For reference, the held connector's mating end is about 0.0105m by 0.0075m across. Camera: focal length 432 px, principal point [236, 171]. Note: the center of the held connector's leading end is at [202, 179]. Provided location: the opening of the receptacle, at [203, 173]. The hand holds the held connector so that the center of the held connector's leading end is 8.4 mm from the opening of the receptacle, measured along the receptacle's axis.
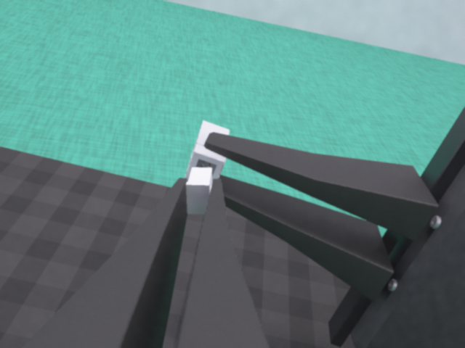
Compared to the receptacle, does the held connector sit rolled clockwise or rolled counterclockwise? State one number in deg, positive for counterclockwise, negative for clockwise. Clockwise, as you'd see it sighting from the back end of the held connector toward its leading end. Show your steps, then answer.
Across its leading end, its midline runs from [192, 179] to [212, 179]
Matched to the receptacle, that would run from [193, 176] to [211, 182]
So it's rolled about 19° counterclockwise
=> +19

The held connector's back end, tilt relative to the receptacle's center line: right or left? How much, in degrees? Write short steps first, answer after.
Leading end at [202, 179]
10 mm back along its center line: [199, 192]
If it were straight, that would be at [199, 192]
The difference has a component of 0.1 px right
At about 2.77 px/mm, that's 0.1 / 2.77 = 0.0 mm
Its back end leans asin(0.0 / 10) = 0° that way
=> 0 deg

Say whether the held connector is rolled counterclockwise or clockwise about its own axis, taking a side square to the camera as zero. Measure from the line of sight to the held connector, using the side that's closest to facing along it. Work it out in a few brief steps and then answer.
Across its leading end, its midline runs from [192, 179] to [212, 179]
Square to the camera, that would run from [192, 177] to [211, 181]
So it's rolled about 12° counterclockwise
=> counterclockwise

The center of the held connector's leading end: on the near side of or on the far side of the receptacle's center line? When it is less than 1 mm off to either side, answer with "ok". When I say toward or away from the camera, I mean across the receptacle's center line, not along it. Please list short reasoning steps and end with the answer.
Leading end at [202, 179], receptacle at [203, 173]
Gap along the axis ≈ 8.4 mm
Pushed straight in, it lands at [204, 170]
Its miss has a component of 3.2 px to the near side
Scale that way ≈ 2.22 px/mm
Offset = 3.2 / 2.22 = 1.4 mm
=> near side

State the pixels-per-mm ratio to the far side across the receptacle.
2.2
